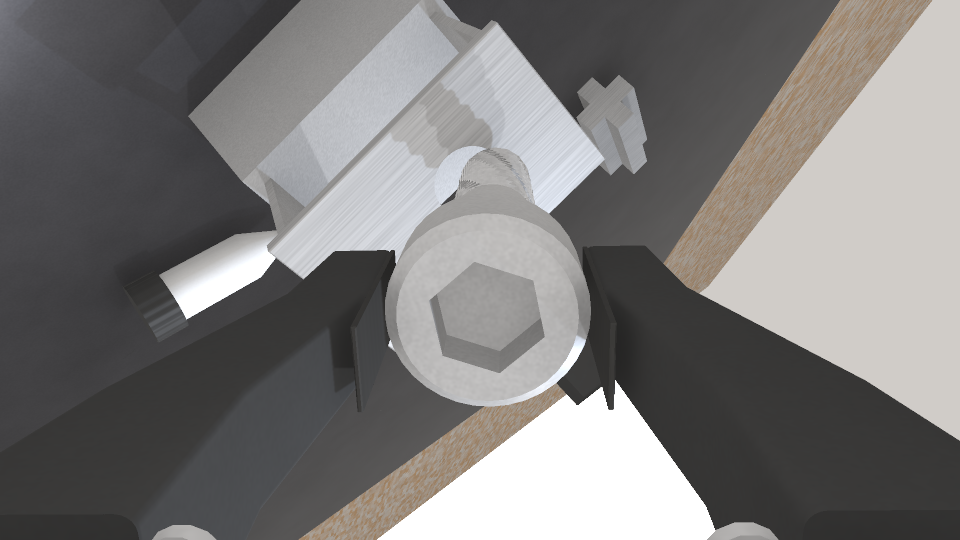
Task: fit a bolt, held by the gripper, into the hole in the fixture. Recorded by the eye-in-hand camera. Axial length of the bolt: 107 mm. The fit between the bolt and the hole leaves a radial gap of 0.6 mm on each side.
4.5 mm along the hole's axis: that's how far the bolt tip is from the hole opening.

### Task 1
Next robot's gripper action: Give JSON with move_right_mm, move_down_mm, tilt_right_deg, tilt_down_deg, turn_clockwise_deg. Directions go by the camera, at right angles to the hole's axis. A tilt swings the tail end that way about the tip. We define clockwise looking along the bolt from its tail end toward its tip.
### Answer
{"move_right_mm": -6.2, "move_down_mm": 1.0, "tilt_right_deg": 21, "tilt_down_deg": 8, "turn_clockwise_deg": 0}
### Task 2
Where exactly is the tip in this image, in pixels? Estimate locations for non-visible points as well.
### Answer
[495, 181]
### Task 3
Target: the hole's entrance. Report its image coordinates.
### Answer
[469, 182]
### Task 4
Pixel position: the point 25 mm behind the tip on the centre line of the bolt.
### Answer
[494, 200]
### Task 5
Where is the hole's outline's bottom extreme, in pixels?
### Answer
[470, 216]
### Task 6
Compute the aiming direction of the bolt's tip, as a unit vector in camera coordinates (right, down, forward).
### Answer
[0.03, -0.30, 0.95]
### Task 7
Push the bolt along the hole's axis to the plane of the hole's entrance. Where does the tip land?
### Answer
[490, 176]
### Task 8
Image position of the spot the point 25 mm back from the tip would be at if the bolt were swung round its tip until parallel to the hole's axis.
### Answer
[529, 211]
